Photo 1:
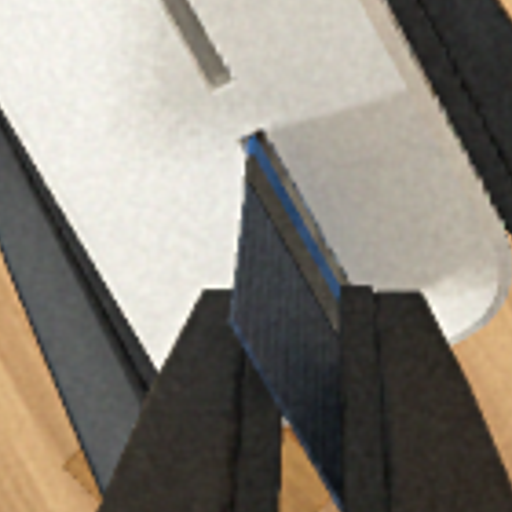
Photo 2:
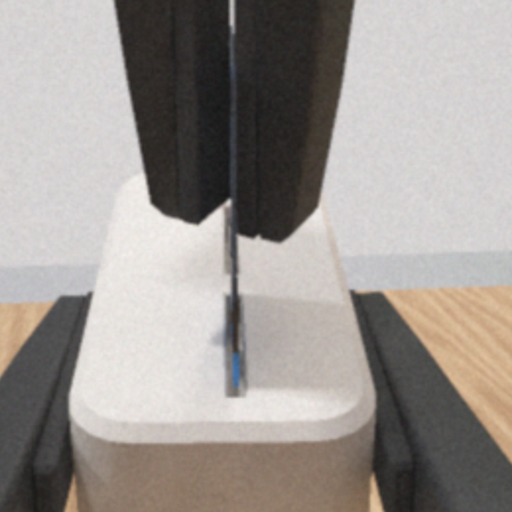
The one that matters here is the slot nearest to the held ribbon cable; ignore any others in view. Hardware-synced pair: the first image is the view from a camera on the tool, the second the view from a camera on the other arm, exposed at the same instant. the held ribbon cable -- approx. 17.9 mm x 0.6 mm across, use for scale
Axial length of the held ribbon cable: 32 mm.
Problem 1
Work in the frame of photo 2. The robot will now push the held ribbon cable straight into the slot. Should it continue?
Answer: Not yet. Shift the held ribbon cable 0.5 mm toward the camera. Then slide it straight in.

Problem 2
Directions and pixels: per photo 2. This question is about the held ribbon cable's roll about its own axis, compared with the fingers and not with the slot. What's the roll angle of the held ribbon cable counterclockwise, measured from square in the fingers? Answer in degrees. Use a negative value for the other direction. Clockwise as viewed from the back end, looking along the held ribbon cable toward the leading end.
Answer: 28
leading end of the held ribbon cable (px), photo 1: (304, 230)
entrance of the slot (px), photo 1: (307, 235)
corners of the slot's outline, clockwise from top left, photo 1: (241, 141), (261, 131), (372, 327), (353, 336)
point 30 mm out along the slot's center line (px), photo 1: (307, 425)
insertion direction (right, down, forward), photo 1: [0.01, -0.20, 0.98]
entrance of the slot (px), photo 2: (234, 340)
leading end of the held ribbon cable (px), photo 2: (234, 335)
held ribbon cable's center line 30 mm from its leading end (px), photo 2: (232, 73)
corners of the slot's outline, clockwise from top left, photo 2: (225, 293), (240, 293), (245, 396), (227, 396)
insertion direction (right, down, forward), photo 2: [0.01, 0.94, 0.33]
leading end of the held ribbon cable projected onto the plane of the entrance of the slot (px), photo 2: (234, 337)
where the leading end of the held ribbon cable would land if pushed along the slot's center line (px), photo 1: (304, 229)

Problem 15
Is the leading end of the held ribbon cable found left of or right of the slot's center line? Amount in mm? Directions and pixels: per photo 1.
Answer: left, 0.3 mm

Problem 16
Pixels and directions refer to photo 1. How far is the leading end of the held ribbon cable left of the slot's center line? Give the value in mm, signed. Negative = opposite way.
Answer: 0.3
